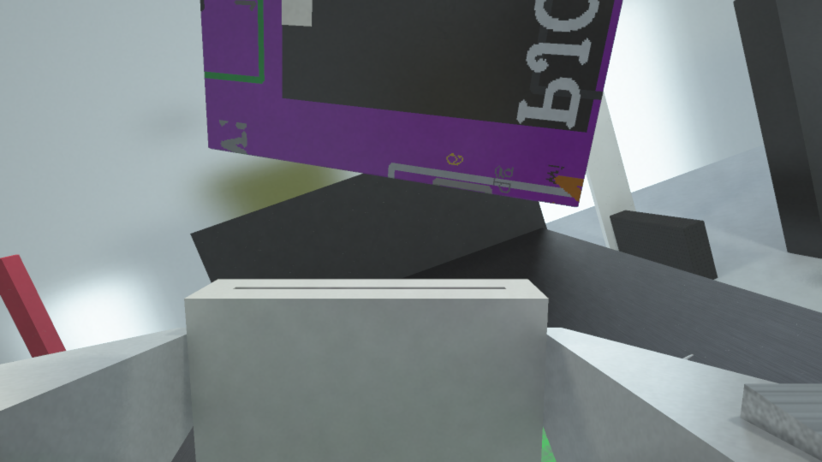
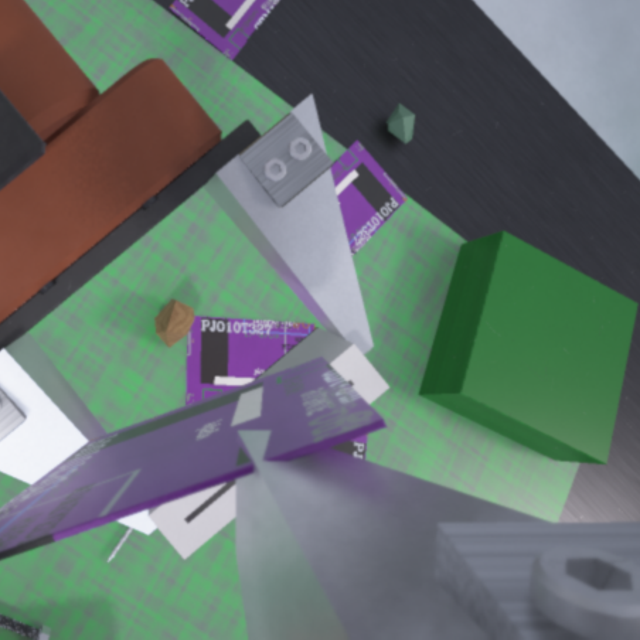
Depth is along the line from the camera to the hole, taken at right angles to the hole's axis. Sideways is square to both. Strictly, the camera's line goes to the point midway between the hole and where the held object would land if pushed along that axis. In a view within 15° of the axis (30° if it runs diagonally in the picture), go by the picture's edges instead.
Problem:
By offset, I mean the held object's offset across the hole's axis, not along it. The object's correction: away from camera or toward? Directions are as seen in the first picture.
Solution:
Away from the camera.
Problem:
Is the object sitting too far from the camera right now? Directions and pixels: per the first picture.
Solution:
No
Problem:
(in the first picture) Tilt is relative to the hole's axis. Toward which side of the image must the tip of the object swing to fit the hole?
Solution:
Right
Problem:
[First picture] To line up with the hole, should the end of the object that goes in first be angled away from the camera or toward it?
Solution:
toward
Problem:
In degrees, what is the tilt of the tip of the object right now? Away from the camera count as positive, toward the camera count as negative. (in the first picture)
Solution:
+10.9°
